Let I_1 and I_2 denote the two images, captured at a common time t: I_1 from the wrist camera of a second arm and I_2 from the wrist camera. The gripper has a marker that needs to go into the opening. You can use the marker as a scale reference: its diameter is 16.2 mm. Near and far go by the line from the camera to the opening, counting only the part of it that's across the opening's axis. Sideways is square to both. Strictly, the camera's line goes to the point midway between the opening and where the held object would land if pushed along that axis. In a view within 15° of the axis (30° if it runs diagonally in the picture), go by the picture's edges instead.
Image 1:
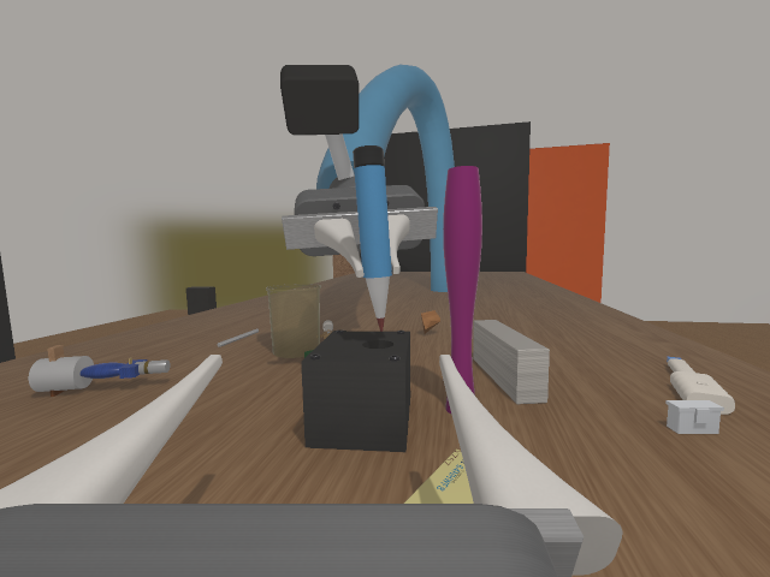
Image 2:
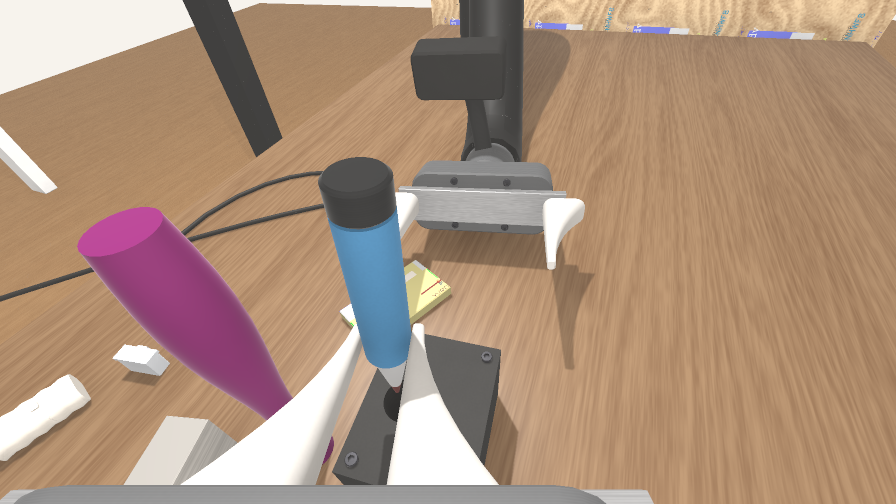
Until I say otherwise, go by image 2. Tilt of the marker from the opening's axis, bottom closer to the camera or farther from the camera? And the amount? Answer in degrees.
0 deg
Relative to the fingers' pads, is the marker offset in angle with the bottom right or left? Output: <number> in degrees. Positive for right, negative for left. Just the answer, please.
0
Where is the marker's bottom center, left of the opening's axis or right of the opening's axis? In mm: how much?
Left, 2 mm
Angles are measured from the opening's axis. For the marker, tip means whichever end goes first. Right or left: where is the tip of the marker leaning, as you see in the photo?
left
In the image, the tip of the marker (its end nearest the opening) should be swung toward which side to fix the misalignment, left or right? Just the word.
right
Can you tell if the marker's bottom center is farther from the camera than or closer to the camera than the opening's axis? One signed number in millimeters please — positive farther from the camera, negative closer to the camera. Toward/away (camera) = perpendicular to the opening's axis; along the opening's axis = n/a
+1
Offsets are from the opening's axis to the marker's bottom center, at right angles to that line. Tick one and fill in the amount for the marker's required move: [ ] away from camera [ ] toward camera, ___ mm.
Toward camera, 1 mm
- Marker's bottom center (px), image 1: (381, 330)
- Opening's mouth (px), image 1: (378, 344)
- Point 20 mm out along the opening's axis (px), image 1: (377, 309)
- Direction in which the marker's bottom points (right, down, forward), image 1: [0.07, 0.99, 0.15]
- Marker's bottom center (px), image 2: (397, 391)
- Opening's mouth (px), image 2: (405, 400)
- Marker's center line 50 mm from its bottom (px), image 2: (382, 312)
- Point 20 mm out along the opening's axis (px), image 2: (398, 377)
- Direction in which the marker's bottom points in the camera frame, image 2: [0.00, 0.73, 0.68]
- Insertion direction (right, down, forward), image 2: [0.06, 0.71, 0.70]
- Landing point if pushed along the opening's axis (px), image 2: (400, 399)
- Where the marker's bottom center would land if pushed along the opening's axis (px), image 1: (381, 344)
